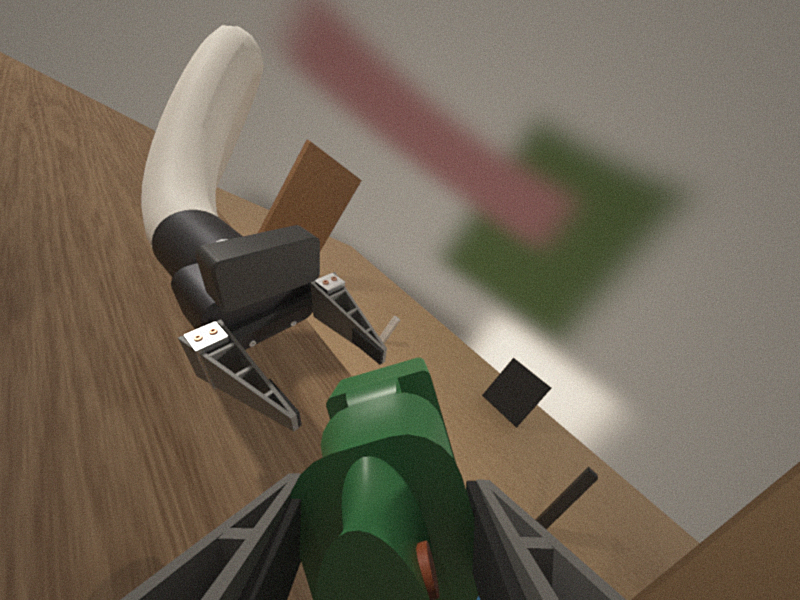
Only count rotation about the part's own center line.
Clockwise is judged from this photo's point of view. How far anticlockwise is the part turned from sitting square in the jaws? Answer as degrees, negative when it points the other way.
19
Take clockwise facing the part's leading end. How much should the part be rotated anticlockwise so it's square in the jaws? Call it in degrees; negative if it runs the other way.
19
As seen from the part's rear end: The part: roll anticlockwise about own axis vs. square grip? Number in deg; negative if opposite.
19
